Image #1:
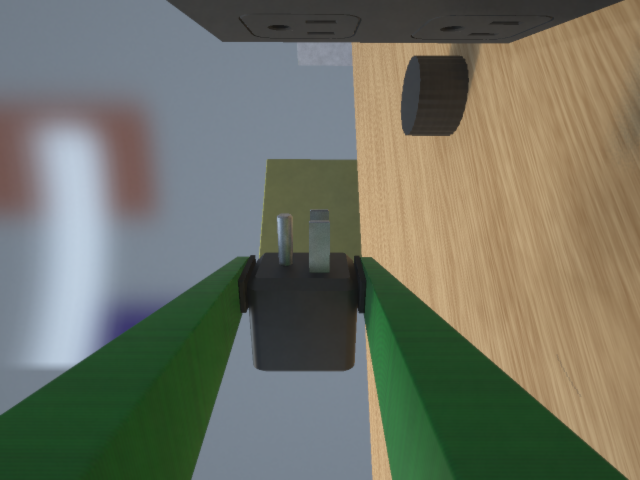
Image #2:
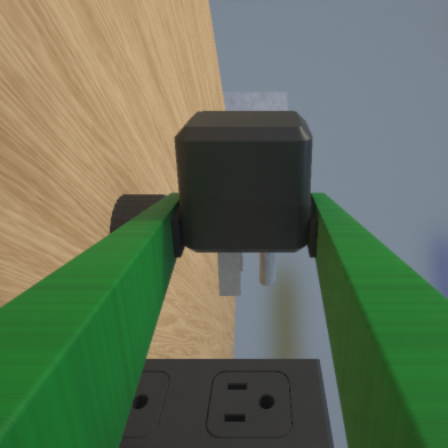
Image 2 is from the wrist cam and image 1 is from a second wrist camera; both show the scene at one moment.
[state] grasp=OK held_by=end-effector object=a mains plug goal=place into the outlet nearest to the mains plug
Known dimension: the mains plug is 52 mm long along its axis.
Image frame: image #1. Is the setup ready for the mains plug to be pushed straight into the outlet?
Yes. It's lined up and straight, so push it straight in.
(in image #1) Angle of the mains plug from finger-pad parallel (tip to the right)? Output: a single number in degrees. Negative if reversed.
-0.1
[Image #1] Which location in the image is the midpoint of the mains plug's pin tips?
[303, 214]
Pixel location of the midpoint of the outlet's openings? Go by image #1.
[301, 27]
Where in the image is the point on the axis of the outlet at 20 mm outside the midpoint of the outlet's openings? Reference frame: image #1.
[302, 109]
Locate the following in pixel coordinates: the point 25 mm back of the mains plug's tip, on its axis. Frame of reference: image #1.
[304, 285]
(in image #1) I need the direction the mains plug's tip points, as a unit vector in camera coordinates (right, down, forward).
[0.00, -0.94, -0.35]
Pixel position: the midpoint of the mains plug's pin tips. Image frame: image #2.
[248, 282]
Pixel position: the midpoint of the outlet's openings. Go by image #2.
[249, 401]
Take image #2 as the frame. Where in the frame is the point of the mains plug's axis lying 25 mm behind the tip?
[246, 210]
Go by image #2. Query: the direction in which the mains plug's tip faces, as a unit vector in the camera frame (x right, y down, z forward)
[0.00, 0.94, 0.34]
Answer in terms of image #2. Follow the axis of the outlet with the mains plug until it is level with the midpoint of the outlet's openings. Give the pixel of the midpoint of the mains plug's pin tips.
[250, 402]
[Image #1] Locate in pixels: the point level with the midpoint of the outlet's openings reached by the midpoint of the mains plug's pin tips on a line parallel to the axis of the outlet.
[301, 27]
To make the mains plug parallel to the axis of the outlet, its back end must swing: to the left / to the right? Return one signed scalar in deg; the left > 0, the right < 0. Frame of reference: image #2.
-0.1
